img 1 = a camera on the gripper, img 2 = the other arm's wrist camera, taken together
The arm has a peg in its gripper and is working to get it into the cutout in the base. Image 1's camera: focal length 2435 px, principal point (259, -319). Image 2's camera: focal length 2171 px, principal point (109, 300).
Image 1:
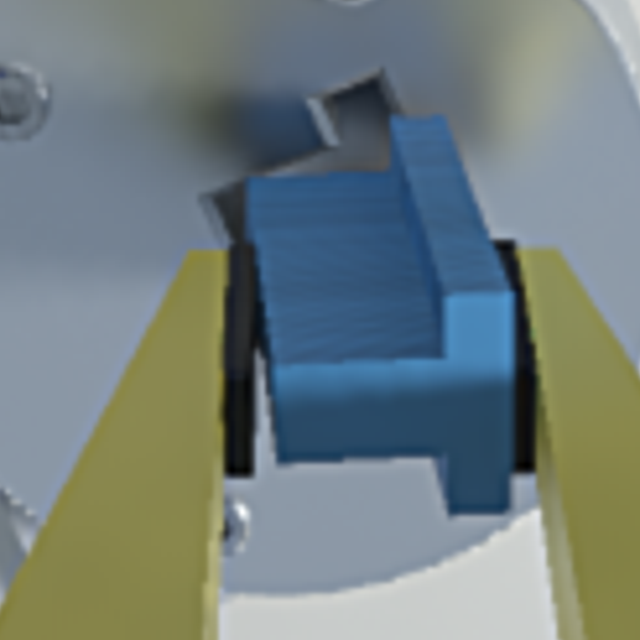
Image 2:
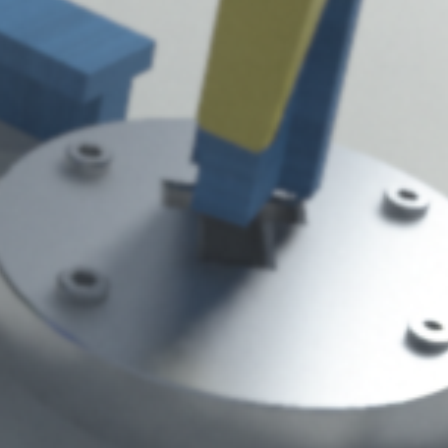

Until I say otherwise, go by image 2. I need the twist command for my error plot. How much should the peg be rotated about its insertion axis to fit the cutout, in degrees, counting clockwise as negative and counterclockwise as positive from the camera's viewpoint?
22.0°
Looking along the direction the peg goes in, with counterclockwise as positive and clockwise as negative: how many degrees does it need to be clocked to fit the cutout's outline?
22.0°
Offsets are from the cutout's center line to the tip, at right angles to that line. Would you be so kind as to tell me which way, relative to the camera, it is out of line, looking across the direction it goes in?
Away from the camera
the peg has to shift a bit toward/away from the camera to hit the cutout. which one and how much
toward, 2 mm
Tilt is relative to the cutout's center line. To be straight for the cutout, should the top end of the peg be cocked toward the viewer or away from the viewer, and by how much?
Toward the viewer, 3.5°
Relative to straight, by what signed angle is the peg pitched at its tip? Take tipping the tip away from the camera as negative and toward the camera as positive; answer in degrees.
+3.5°
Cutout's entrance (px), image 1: (322, 205)
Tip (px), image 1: (346, 214)
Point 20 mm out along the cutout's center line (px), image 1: (329, 308)
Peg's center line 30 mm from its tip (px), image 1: (385, 374)
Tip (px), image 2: (239, 192)
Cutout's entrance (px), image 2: (235, 226)
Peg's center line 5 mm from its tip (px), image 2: (246, 158)
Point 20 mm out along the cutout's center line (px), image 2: (263, 92)
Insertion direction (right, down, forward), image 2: [-0.15, 0.83, 0.54]
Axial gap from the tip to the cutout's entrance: 4 mm
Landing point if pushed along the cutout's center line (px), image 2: (234, 217)
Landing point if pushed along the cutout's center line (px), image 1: (344, 195)
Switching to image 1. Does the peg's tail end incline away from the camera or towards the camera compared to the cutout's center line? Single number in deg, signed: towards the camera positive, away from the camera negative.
0.9
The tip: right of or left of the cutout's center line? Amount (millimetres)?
Right, 2 mm
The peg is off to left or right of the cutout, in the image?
Right
